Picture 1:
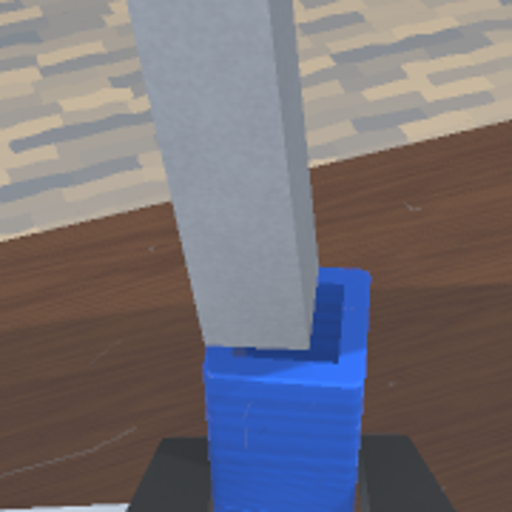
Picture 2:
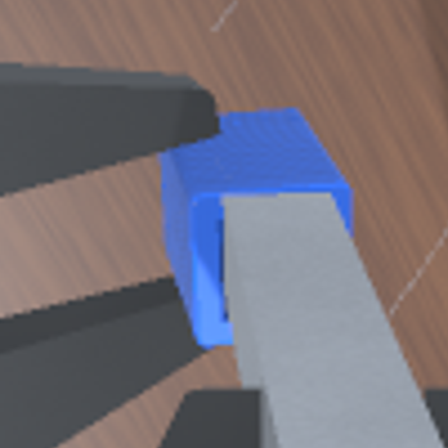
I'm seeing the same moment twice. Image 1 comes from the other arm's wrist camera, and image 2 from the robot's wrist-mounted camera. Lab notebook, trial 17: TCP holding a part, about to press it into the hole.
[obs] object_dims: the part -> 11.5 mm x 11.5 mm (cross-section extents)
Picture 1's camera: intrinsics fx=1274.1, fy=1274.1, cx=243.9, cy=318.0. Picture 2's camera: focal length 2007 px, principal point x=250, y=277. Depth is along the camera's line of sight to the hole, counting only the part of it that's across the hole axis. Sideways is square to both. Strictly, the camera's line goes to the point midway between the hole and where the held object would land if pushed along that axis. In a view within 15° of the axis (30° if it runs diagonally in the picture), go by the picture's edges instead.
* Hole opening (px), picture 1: x=289, y=319
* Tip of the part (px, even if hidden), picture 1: x=263, y=308
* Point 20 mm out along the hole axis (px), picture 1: x=290, y=188
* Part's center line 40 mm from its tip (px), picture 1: x=219, y=31
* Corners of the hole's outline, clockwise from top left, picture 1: x=243, y=277, x=344, y=284, x=338, y=363, x=231, y=356
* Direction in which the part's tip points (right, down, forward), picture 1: [0.11, 0.59, 0.80]
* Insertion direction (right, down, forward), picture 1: [0.02, 0.66, 0.75]
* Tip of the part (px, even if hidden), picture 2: x=277, y=244
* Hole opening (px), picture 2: x=273, y=266
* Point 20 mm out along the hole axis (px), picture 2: x=307, y=334
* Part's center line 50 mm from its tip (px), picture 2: x=324, y=401
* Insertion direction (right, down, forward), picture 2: [-0.15, -0.34, 0.93]
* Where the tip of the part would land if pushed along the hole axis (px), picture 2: x=274, y=240
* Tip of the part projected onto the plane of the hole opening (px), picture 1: x=263, y=316

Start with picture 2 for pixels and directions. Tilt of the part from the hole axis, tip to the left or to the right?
Right

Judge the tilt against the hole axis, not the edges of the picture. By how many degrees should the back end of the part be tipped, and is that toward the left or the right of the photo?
3°, toward the right.

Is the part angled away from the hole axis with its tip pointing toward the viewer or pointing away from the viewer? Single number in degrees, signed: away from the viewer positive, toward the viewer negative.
6

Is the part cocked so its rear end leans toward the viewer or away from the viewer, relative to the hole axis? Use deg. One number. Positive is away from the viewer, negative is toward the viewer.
-6

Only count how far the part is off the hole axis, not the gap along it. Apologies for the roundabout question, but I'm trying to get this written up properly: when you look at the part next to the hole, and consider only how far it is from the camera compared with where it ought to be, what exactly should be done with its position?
Move it farther from the camera
